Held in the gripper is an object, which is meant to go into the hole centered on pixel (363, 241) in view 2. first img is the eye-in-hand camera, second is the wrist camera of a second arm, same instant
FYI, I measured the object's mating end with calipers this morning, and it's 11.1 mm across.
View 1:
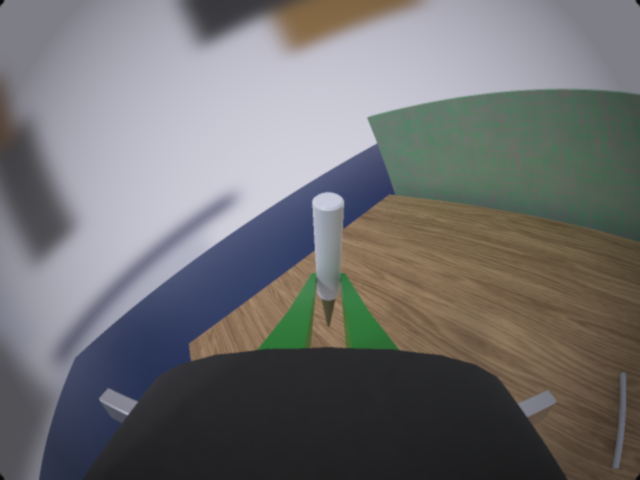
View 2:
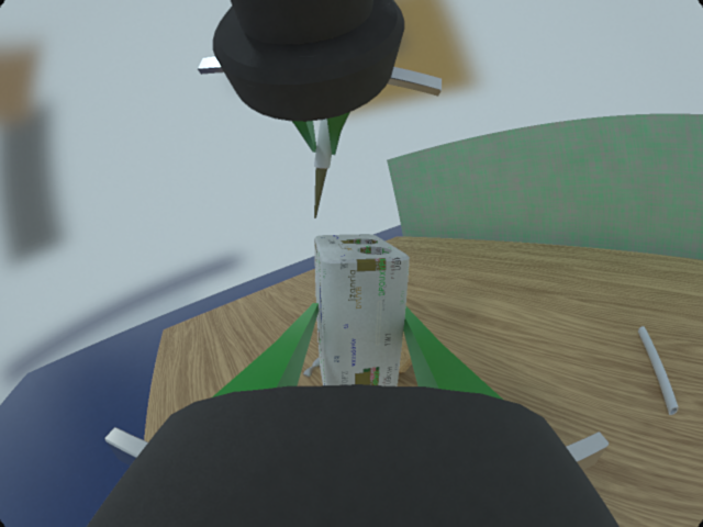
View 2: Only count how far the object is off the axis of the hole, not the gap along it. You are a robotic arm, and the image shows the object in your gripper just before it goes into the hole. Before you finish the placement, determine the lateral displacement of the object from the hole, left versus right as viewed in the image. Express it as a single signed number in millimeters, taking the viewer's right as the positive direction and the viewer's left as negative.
-33.6 mm

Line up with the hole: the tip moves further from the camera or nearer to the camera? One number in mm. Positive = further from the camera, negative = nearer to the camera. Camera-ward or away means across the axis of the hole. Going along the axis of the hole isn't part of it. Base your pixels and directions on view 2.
-110.1

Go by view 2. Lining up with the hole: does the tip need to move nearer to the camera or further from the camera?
Nearer

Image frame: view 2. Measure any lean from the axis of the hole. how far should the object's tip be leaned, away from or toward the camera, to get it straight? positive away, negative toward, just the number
-14.5°

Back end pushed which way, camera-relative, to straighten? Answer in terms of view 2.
Away from the camera.
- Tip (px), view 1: (328, 325)
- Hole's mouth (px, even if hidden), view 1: (400, 450)
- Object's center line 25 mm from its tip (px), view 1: (328, 310)
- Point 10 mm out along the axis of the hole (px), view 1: (402, 447)
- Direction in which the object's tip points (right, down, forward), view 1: [0.03, 0.73, 0.68]
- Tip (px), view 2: (315, 218)
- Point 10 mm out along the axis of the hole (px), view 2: (363, 223)
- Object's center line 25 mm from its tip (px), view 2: (318, 193)
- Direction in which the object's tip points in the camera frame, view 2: [-0.16, 0.86, 0.49]
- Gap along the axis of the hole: 1.7 mm
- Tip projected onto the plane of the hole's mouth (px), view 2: (315, 219)
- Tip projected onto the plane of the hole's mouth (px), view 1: (328, 326)

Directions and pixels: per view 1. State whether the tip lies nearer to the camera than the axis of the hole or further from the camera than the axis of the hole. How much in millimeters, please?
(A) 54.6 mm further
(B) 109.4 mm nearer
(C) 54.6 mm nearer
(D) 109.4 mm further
D

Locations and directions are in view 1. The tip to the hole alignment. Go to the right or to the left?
Right
